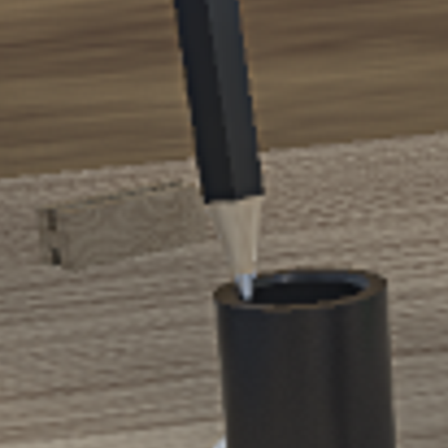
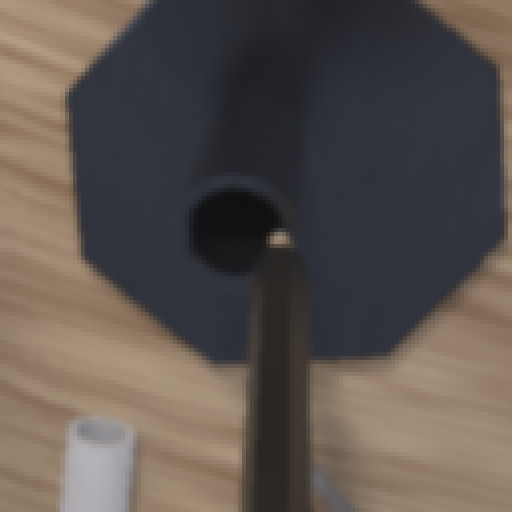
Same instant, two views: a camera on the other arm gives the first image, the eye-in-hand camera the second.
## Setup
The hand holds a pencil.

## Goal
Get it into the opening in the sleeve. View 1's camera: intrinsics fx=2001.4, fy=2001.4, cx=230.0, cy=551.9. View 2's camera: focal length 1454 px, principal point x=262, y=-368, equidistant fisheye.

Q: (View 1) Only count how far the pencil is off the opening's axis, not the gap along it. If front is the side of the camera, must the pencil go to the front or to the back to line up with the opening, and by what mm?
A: To the back, 3.7 mm.
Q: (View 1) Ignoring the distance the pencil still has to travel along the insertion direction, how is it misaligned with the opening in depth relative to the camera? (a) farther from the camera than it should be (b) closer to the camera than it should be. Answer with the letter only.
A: b
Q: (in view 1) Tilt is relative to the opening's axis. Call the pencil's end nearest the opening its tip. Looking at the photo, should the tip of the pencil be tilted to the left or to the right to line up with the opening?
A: To the left.
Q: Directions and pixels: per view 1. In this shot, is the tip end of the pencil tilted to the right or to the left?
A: It's tilted to the right.
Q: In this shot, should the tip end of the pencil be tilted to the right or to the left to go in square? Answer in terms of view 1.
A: It should be tilted to the left.
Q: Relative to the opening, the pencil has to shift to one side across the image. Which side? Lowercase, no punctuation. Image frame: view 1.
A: right
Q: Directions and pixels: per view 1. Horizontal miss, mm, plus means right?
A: -6.4 mm
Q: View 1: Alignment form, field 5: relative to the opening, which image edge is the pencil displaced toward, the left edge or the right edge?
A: Left edge
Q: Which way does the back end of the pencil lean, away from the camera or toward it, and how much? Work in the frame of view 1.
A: Away from the camera, 3 degrees.
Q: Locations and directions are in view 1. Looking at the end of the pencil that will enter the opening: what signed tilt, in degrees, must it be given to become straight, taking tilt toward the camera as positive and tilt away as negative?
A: -3°
